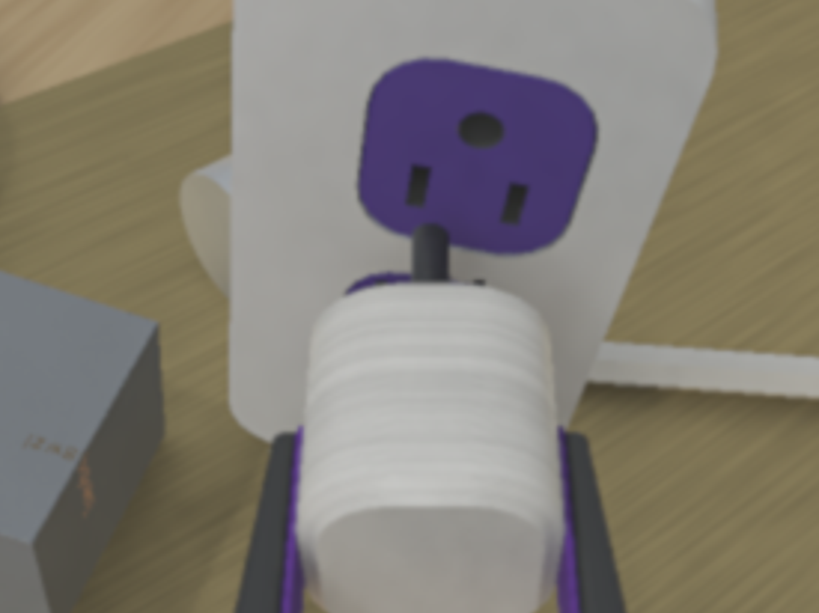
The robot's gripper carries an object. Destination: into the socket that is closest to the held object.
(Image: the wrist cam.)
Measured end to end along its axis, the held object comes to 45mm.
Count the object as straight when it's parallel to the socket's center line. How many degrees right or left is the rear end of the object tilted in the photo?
6° right.
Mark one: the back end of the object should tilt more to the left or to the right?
left
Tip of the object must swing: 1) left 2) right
2
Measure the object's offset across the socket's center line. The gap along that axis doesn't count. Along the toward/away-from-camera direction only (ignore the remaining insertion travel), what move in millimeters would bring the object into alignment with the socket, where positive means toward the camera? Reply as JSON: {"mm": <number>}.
{"mm": 9.3}
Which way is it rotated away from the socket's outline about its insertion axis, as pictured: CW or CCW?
CCW
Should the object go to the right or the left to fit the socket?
It should go to the right.
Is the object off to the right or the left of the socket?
It's off to the left.
